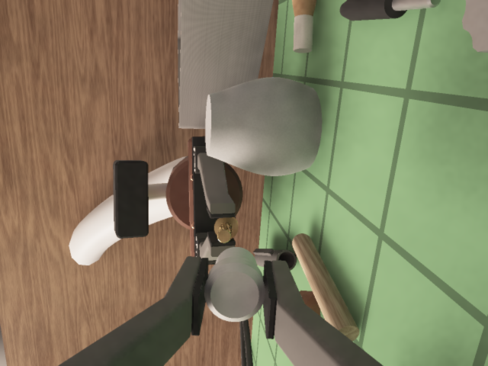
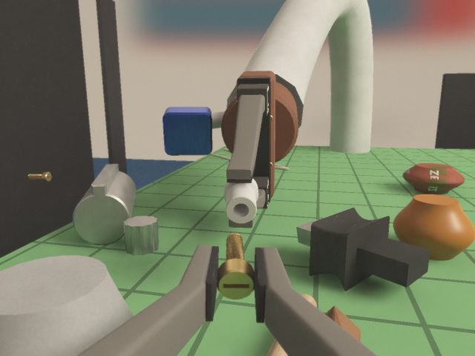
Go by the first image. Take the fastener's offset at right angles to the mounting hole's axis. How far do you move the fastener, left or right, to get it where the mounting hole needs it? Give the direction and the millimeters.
5.9 mm right
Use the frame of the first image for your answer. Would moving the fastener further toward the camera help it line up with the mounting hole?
No
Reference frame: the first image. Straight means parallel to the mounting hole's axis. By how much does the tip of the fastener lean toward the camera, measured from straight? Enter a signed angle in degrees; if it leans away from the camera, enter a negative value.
2°
